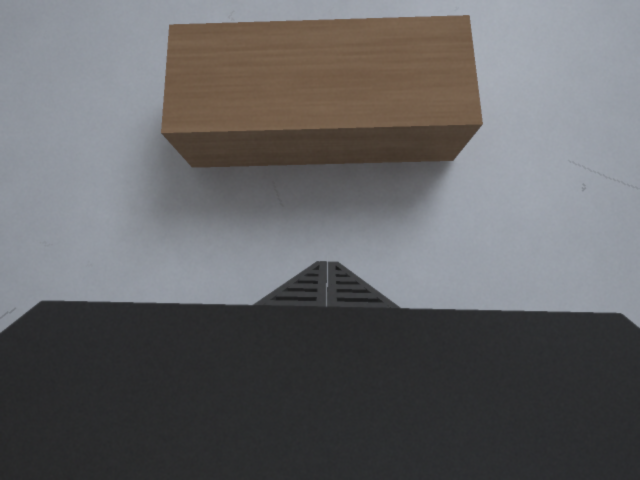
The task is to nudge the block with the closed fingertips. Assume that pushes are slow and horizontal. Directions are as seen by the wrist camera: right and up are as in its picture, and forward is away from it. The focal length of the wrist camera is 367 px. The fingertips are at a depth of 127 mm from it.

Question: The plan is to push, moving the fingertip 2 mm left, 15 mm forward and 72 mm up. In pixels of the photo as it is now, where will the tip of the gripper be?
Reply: (321, 92)

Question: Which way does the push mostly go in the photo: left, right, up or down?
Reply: up

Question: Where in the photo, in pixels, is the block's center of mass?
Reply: (320, 97)

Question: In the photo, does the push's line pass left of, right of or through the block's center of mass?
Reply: Through it

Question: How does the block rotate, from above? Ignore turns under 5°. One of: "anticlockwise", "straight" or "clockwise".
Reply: straight
